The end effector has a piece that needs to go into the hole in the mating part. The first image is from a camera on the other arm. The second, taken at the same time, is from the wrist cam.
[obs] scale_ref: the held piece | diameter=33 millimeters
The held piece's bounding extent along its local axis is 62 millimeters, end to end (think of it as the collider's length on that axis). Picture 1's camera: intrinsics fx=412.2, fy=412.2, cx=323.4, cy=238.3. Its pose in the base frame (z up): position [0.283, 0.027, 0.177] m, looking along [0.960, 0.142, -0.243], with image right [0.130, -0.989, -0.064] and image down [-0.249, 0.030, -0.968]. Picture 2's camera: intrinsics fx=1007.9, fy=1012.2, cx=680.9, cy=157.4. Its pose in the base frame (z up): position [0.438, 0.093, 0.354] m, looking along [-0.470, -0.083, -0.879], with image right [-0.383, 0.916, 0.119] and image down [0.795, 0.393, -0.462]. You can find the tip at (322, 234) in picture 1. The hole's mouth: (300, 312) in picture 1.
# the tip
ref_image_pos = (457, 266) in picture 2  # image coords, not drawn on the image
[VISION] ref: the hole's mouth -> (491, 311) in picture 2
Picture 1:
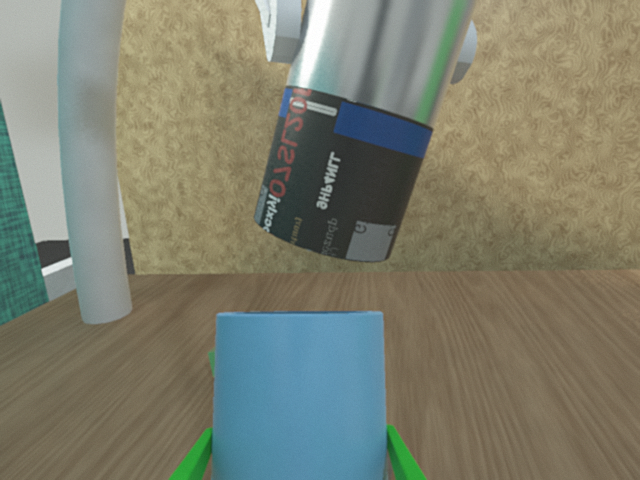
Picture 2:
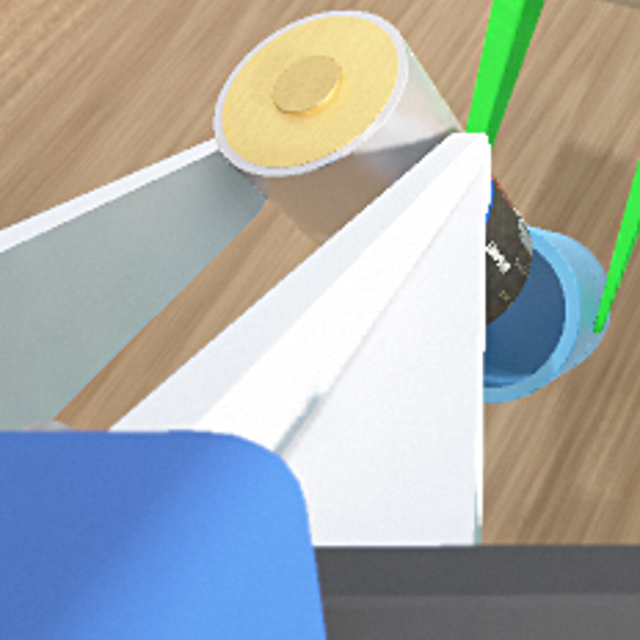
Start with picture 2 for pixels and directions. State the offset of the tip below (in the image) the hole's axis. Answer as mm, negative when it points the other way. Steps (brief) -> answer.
Tip at (457, 266), hole at (491, 311)
Gap along the axis ≈ 18.1 mm
Pushed straight in, it lands at (478, 266)
Its miss has a component of 44.5 px up in the image
Scale that way ≈ 4.51 px/mm
Offset = 44.5 / 4.51 = 9.9 mm
Final answer: -9.9

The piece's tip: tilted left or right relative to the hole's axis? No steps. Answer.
right

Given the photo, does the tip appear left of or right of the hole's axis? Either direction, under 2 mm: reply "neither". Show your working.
Tip at (457, 266), hole at (491, 311)
Gap along the axis ≈ 18.1 mm
Pushed straight in, it lands at (478, 266)
Its miss has a component of 13.9 px left
Scale that way ≈ 4.41 px/mm
Offset = 13.9 / 4.41 = 3.2 mm
Final answer: left

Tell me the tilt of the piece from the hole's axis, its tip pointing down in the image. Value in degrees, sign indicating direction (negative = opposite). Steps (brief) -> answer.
Tip at (457, 266)
50 mm back along its center line: (342, 127)
If it were straight, that would be at (374, 264)
The difference has a component of 139.7 px up in the image
At about 6.16 px/mm, that's 139.7 / 6.16 = 22.7 mm
Its back end leans asin(22.7 / 50) = 27° that way, so its tip points down in the image
Final answer: 27
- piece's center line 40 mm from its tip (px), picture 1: (374, 57)
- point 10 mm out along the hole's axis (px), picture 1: (300, 272)
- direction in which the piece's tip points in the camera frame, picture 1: [-0.27, 0.93, 0.25]
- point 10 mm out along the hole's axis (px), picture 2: (480, 313)
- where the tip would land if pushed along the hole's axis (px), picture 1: (323, 313)
